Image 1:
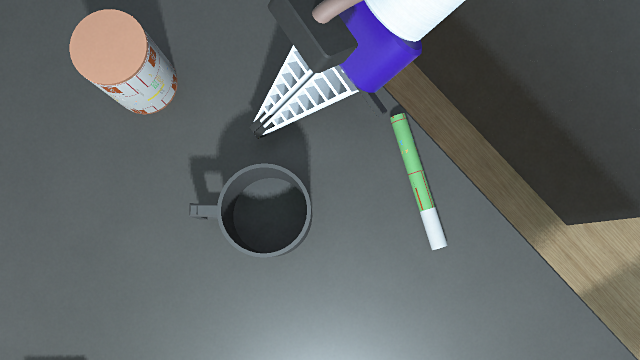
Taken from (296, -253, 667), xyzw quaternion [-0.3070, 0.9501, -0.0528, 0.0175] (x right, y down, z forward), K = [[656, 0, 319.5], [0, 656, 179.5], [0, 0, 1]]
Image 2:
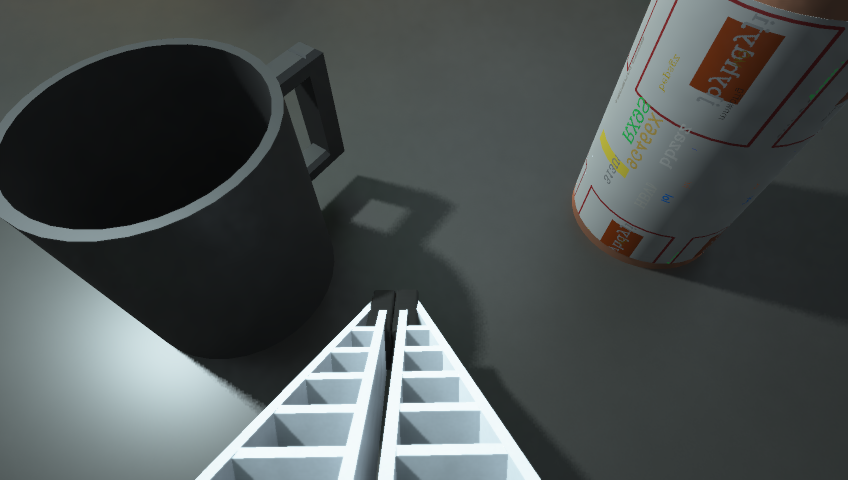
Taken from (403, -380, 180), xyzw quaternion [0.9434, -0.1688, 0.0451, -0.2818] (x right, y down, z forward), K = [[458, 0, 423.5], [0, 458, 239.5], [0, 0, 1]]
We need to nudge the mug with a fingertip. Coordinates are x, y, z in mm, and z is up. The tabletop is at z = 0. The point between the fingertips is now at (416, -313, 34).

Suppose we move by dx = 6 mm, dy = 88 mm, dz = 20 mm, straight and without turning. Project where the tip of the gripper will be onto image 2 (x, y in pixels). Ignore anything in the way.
(341, 97)

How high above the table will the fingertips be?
54 mm

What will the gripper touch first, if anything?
The mug
